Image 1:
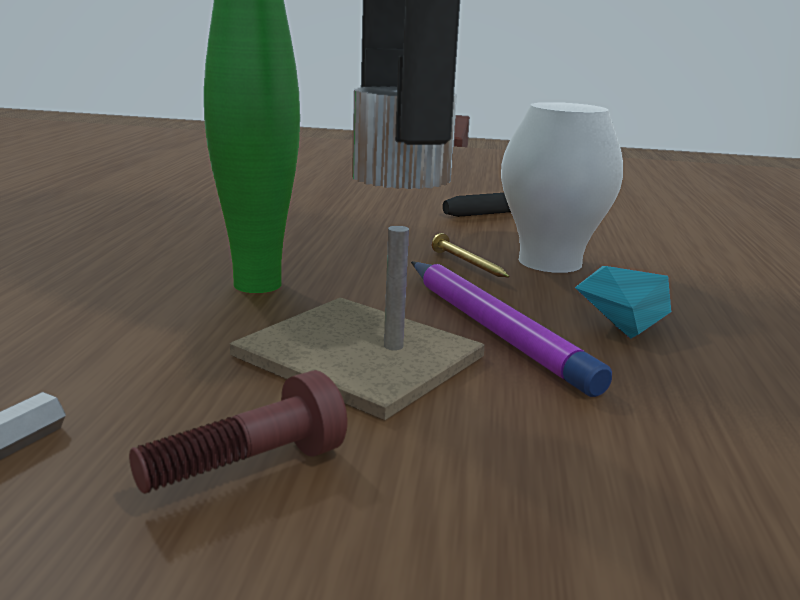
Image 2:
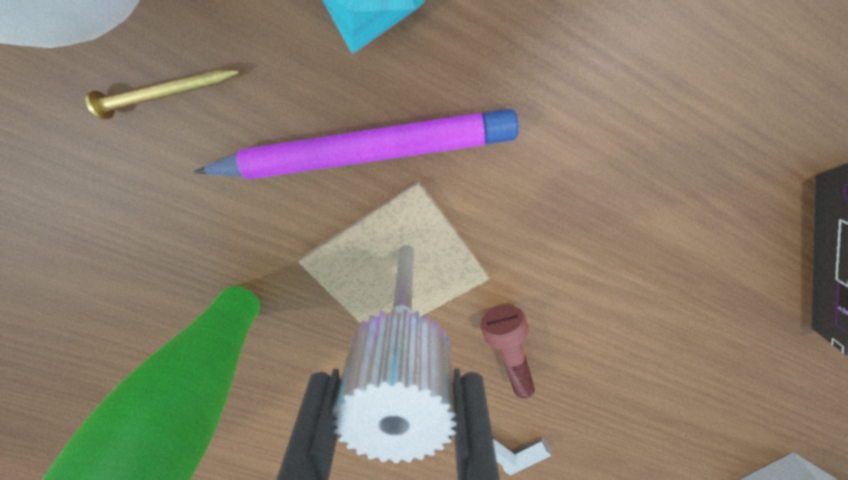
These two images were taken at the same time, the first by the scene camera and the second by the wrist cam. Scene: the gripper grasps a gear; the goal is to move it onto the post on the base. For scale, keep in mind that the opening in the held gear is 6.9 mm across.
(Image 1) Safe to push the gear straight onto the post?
Yes. It's lined up and straight, so slide it straight on.
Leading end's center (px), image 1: (401, 178)
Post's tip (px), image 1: (398, 228)
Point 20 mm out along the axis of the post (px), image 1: (401, 156)
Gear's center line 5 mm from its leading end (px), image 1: (402, 159)
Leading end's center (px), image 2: (400, 348)
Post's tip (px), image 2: (401, 313)
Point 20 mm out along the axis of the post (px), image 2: (397, 364)
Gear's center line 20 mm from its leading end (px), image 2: (395, 414)
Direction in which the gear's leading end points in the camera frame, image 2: [0.01, -0.48, 0.88]
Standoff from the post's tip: 14.3 mm
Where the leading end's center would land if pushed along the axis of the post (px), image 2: (403, 313)
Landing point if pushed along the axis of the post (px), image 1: (399, 229)
